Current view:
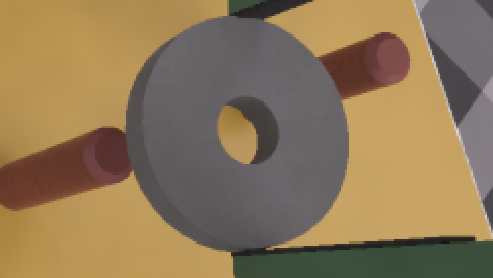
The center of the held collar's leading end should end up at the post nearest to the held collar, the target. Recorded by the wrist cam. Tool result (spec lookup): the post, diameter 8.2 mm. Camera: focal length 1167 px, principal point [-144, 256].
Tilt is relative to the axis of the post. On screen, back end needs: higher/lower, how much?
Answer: Lower, 2.5°
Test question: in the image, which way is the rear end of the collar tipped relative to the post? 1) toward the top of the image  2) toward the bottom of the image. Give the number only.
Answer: 1
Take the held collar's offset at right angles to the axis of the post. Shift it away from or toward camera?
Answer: Toward
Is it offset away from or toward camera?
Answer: Away
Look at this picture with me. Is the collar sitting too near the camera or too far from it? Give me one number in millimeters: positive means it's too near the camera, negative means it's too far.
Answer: -11 mm
